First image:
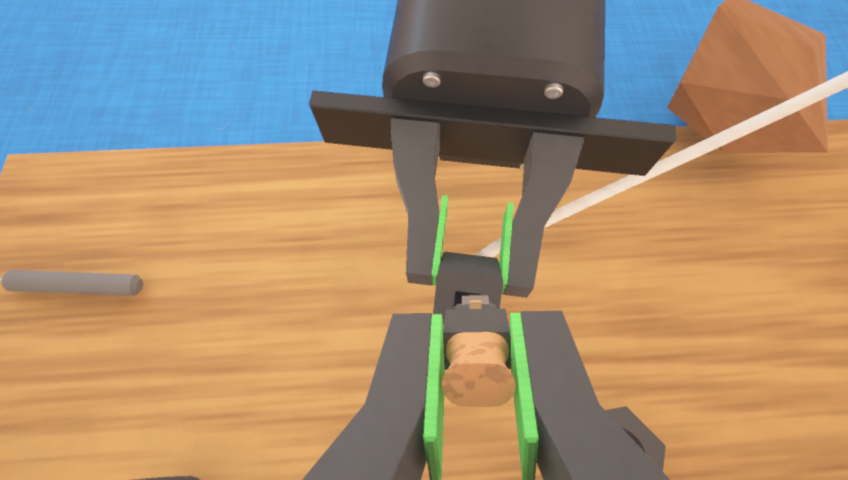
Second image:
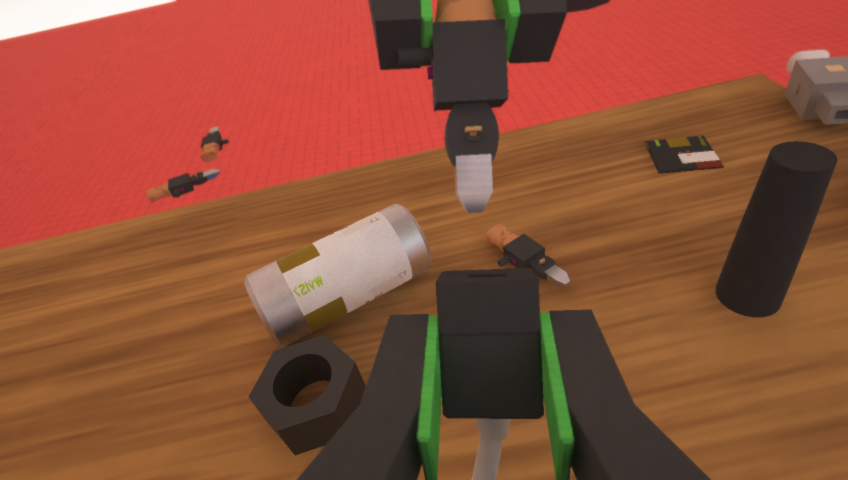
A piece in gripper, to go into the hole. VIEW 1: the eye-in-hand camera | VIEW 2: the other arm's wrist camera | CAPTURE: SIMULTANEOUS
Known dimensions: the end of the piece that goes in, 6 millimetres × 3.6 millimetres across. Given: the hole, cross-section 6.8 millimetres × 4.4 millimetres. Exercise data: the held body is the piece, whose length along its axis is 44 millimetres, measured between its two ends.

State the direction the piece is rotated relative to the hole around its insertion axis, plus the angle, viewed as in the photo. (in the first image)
counterclockwise, 9°
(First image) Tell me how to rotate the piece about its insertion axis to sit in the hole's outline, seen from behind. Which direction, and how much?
Clockwise, 9 degrees
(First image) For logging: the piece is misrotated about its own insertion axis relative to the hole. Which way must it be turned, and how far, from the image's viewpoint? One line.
clockwise 9 degrees
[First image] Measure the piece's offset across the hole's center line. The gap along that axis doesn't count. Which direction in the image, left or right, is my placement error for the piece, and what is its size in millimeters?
Right, 2 mm
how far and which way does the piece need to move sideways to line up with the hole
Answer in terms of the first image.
2 mm left
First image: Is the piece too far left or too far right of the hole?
right
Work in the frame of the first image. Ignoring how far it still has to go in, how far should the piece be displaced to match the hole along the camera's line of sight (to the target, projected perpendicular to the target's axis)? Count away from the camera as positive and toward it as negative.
+4 mm
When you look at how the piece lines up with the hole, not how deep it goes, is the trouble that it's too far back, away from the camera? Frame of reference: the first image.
No
